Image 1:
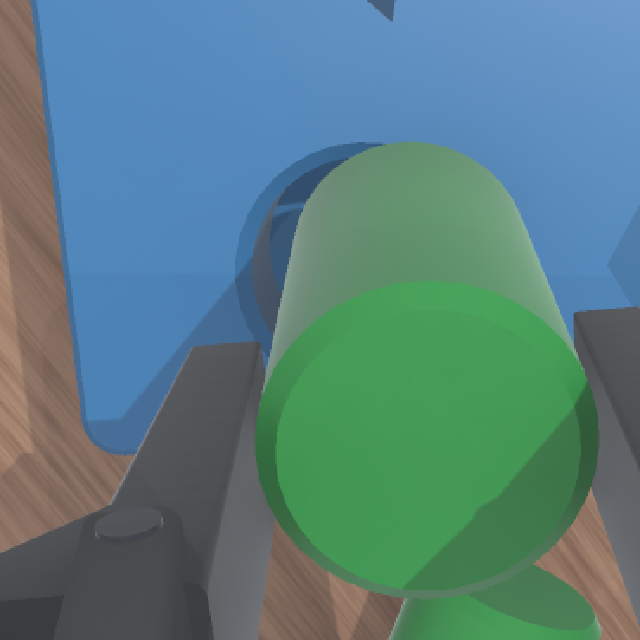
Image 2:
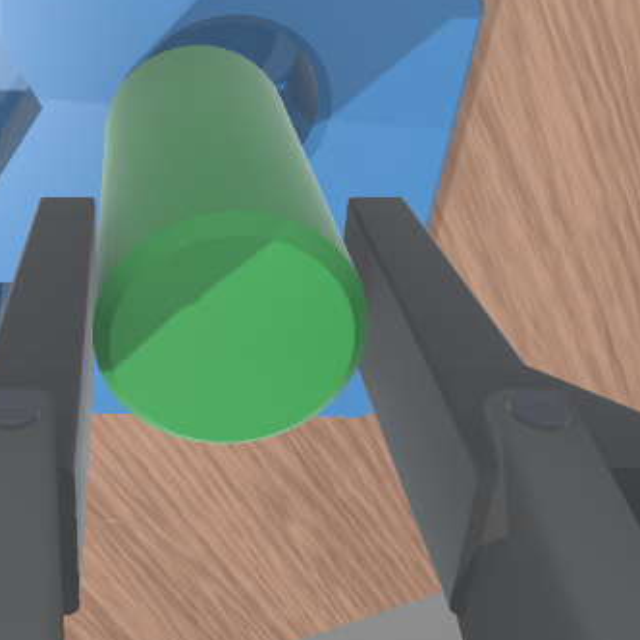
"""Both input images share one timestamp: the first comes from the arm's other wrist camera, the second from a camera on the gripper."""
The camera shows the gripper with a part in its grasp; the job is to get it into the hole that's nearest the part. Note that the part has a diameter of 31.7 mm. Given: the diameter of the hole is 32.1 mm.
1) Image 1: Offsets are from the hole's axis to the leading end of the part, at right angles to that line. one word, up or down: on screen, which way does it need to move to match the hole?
down

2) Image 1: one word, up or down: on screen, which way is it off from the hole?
up

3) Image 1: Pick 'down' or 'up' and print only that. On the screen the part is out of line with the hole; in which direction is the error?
up

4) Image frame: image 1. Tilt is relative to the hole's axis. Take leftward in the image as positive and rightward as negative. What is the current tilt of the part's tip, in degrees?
2°

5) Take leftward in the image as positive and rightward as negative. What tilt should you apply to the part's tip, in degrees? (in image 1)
-2°

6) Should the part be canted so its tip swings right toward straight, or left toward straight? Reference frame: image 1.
Right

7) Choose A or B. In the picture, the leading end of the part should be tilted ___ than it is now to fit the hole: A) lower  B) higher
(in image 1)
A

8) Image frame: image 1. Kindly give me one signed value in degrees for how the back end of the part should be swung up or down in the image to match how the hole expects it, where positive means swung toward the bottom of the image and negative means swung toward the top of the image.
-7°

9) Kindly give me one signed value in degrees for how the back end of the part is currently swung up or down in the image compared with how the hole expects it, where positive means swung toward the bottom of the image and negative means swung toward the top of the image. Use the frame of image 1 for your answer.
+7°

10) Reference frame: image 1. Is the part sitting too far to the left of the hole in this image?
No
